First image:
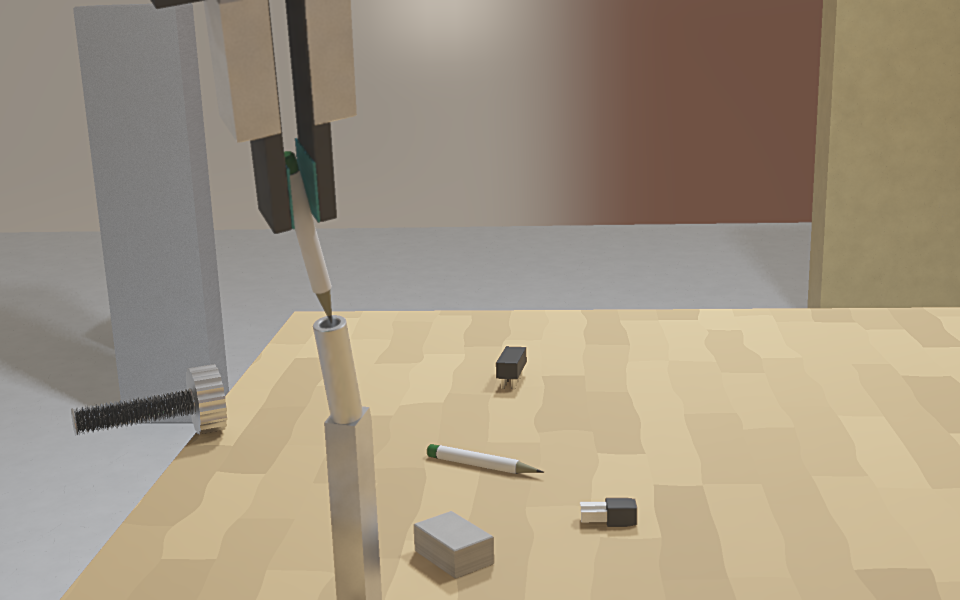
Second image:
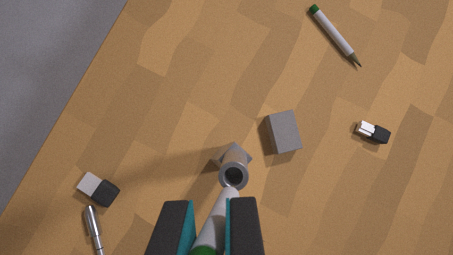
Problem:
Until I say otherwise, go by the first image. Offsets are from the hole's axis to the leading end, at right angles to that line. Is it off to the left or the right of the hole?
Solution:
right
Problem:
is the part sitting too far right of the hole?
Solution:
yes
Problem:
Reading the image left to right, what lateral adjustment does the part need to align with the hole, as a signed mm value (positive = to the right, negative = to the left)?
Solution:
-1.0 mm
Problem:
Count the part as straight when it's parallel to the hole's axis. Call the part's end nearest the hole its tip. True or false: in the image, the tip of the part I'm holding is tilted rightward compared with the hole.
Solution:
True
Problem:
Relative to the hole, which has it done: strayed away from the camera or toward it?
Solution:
toward
